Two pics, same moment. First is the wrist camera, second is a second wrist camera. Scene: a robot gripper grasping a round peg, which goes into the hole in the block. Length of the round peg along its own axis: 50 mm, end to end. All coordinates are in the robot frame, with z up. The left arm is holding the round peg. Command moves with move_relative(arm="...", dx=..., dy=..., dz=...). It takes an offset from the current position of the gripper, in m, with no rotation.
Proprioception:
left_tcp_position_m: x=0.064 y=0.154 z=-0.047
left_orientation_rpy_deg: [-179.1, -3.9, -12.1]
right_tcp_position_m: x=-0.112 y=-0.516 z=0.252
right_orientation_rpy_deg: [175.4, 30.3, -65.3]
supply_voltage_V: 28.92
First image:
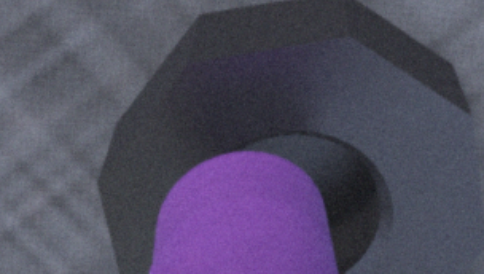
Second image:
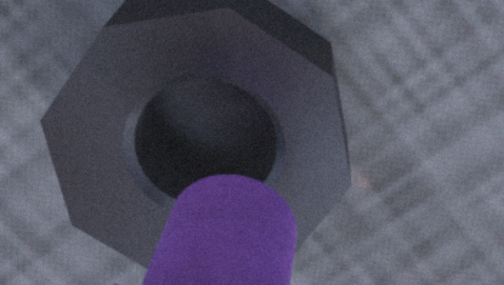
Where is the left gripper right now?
x=0.064 y=0.154 z=-0.047

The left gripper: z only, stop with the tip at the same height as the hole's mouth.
move_relative(arm="left", dx=0.000, dy=0.000, dz=-0.014)
